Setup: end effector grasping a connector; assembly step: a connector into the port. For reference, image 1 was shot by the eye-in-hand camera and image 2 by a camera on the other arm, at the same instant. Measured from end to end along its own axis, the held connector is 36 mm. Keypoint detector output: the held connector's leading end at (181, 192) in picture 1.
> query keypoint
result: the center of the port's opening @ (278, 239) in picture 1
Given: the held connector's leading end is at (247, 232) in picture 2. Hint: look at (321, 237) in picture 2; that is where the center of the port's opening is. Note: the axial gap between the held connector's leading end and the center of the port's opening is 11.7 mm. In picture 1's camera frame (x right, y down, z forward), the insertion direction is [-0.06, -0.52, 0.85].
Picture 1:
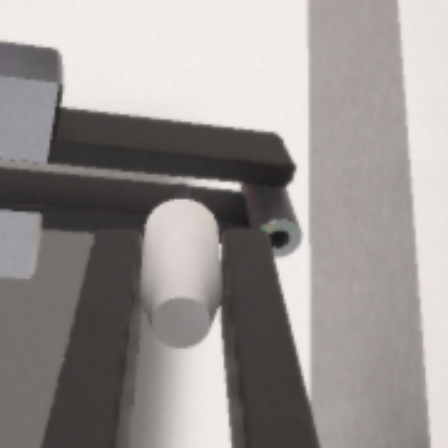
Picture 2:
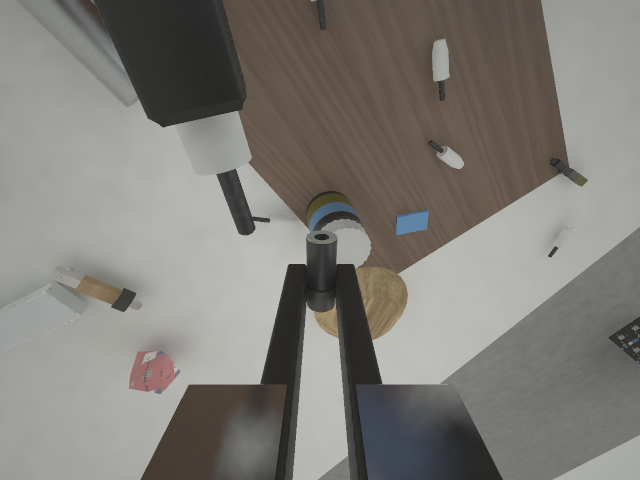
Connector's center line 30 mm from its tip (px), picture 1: (181, 292)
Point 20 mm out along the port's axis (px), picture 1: (301, 316)
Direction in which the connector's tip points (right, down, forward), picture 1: [0.01, -0.34, 0.94]
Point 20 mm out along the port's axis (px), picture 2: (322, 165)
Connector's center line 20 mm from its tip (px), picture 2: (210, 128)
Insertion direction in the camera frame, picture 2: [-0.01, 0.90, 0.44]
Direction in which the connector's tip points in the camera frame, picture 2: [0.17, 0.83, 0.54]
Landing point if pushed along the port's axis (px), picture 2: (253, 281)
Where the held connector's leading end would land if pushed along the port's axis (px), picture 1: (176, 152)
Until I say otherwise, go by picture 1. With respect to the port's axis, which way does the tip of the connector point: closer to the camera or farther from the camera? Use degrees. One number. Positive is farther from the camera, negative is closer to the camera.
12.2
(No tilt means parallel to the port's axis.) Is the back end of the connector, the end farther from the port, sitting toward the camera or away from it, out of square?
Toward the camera
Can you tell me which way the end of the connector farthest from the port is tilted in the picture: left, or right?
Left
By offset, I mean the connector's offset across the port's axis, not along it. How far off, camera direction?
22.8 mm too close to the camera.
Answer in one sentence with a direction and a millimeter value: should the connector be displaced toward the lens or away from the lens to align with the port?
It should be displaced 22.8 mm away from the lens.
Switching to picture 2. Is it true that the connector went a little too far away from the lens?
No
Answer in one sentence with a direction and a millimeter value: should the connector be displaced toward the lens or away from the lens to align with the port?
It should be displaced 20.7 mm away from the lens.
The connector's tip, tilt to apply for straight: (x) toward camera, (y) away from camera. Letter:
x
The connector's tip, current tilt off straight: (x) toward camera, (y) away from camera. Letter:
y
